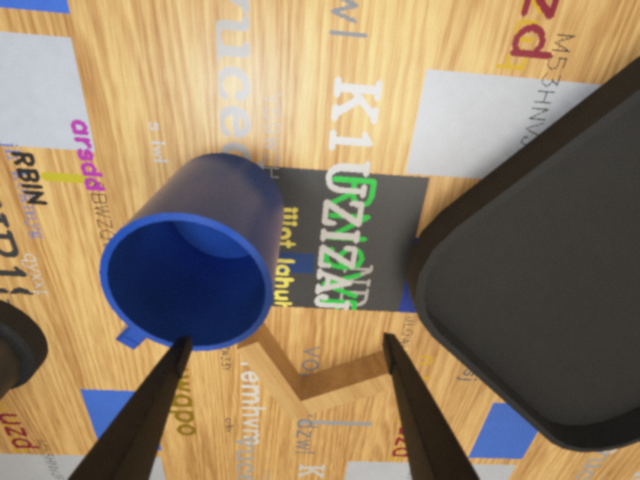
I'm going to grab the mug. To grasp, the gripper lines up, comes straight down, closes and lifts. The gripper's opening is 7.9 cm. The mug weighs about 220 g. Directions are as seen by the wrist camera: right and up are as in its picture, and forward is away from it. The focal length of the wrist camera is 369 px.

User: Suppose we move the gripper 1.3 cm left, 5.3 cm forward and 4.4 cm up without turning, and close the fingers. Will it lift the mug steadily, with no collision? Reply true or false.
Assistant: true

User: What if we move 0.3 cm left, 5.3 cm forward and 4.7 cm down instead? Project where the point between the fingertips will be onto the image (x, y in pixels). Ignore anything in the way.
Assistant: (290, 399)

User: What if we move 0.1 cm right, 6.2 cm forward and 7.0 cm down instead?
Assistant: (299, 431)

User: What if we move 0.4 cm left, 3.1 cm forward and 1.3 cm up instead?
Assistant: (286, 296)

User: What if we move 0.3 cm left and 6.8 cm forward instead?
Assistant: (292, 309)

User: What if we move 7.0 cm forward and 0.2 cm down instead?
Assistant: (298, 312)

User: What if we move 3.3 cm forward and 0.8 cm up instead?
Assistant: (293, 307)

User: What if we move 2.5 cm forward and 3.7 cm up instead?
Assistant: (292, 248)
